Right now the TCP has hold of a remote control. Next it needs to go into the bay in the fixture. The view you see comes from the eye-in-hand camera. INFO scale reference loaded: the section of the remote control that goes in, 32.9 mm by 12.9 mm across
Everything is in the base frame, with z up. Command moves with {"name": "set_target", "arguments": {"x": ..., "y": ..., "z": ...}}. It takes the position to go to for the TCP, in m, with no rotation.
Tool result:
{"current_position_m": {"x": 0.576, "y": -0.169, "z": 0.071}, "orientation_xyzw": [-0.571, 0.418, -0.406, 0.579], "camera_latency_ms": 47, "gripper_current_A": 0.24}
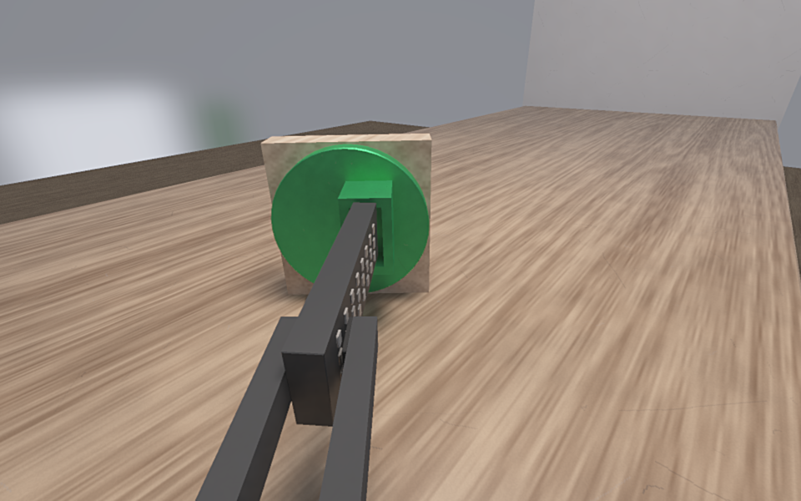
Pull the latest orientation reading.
[-0.571, 0.418, -0.406, 0.579]
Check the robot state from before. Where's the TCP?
{"x": 0.576, "y": -0.169, "z": 0.071}
